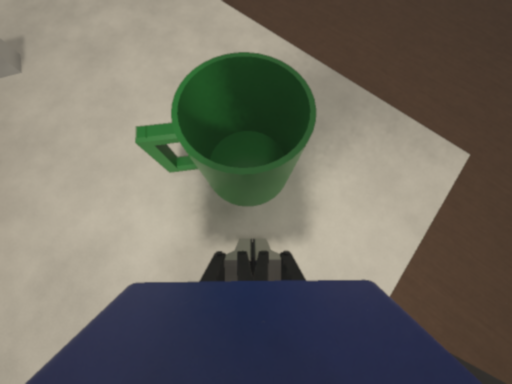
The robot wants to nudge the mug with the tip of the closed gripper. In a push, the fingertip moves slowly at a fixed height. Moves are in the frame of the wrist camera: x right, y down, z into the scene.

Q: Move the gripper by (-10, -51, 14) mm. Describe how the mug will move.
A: It slides along with almost no turn.

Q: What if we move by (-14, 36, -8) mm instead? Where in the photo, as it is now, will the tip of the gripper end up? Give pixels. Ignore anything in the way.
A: (234, 299)

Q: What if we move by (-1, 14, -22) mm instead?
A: (251, 279)

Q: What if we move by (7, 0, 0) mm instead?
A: (261, 249)

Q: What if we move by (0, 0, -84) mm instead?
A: (249, 320)

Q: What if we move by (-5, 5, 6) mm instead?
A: (247, 253)
